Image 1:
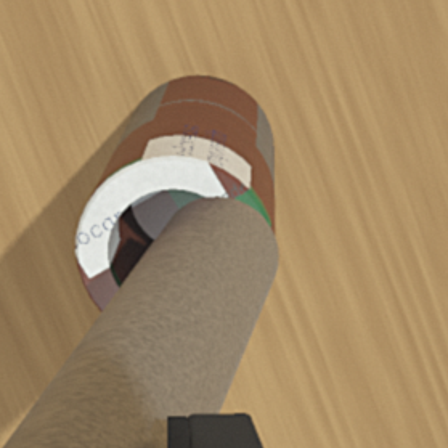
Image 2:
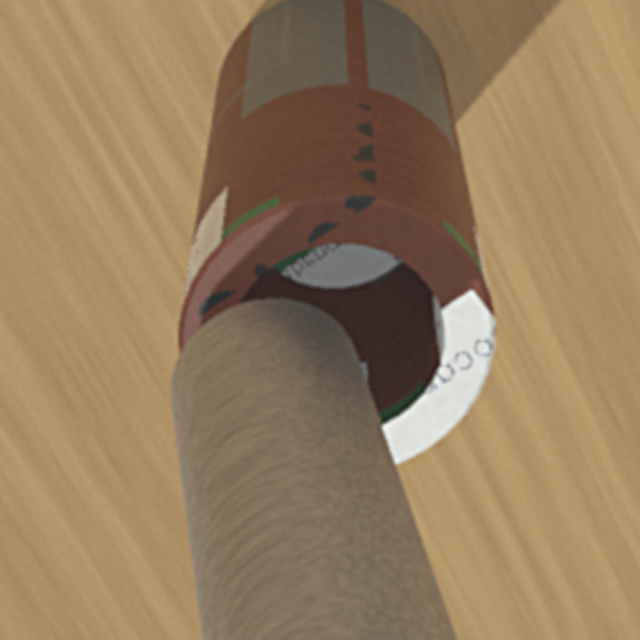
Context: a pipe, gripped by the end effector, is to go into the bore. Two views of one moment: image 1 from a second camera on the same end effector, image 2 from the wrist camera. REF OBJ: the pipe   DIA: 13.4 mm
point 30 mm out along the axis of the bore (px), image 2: (344, 599)

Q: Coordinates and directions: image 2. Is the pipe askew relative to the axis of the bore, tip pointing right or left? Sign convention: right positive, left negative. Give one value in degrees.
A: -8

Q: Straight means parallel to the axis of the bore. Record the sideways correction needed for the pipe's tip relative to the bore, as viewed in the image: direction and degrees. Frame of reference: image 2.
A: Right, 8°
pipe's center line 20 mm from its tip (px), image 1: (181, 321)
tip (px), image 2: (266, 384)
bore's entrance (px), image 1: (174, 254)

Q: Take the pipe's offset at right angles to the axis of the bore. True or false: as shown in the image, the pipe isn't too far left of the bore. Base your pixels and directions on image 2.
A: False

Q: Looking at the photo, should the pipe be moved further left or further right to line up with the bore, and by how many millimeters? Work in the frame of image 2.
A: Further right, 5 mm

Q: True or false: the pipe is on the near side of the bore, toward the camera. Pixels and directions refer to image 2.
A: False
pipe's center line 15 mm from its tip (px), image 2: (294, 499)
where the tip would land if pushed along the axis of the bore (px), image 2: (267, 363)
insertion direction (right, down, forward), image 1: [0.11, -0.24, 0.96]

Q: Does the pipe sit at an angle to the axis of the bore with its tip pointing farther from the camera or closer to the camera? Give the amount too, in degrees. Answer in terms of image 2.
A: 1° farther
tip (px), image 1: (219, 253)
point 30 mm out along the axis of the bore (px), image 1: (149, 361)
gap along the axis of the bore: 3 mm
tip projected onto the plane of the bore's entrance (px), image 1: (220, 244)
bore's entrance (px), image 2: (338, 341)

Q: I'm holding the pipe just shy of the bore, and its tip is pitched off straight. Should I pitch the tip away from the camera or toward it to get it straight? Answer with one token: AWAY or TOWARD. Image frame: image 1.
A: AWAY
